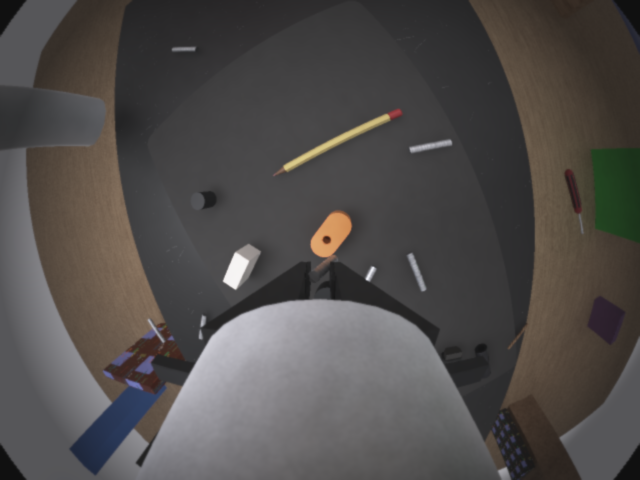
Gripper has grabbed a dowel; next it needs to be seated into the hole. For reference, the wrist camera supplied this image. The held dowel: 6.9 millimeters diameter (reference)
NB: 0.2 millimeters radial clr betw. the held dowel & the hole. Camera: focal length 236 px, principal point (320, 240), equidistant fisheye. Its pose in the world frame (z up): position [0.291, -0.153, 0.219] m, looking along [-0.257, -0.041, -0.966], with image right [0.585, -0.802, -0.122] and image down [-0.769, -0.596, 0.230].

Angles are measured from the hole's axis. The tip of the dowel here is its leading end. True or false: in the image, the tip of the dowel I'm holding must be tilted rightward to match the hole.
False
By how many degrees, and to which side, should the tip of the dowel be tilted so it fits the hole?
11° to the left
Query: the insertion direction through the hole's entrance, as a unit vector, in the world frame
[0.00, 0.00, -1.00]
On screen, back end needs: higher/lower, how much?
Lower, 5°
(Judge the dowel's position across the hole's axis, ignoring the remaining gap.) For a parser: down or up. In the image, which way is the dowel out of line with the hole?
down
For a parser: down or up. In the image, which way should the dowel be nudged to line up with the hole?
up
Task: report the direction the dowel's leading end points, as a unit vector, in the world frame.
[0.04, -0.20, -0.98]
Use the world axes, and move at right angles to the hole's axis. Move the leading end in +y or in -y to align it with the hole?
+y
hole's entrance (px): (326, 240)
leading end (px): (333, 259)
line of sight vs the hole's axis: 14°
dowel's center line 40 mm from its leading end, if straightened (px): (328, 281)
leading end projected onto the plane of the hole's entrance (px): (336, 246)
